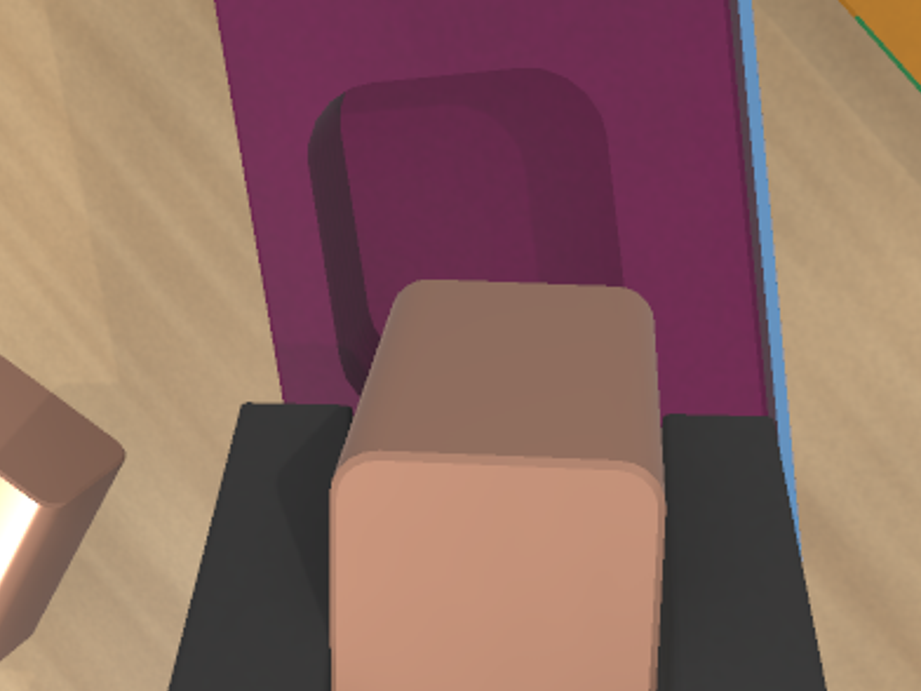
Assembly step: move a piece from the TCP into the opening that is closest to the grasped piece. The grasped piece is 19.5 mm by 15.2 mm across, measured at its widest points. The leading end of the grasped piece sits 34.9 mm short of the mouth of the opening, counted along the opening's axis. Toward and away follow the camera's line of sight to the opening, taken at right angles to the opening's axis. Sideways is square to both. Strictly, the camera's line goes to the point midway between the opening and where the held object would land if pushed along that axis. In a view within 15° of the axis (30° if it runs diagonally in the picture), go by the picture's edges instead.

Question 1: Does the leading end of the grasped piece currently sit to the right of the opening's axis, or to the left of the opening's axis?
Right
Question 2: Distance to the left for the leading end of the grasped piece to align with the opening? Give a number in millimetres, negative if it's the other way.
7.6
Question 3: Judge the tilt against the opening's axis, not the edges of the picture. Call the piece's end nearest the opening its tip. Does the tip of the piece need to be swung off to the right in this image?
Yes.
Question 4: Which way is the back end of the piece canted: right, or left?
It's canted right.
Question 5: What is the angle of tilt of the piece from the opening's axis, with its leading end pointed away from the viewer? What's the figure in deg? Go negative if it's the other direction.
2
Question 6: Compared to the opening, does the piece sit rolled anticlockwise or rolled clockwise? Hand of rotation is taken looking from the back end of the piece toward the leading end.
Clockwise
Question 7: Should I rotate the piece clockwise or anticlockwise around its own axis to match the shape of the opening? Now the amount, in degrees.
Anticlockwise, 9°
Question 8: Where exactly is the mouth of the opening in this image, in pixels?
(469, 250)
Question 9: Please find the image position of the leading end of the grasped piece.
(519, 439)
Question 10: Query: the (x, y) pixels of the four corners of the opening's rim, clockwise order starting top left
(296, 90), (598, 59), (637, 405), (350, 427)
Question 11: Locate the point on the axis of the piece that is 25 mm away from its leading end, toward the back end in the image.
(495, 635)
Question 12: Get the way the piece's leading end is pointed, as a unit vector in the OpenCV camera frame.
[0.03, -0.30, 0.95]
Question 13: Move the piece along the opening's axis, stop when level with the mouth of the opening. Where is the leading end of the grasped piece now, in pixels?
(571, 265)
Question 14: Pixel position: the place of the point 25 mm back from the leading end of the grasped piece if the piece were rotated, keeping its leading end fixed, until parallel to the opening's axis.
(458, 638)
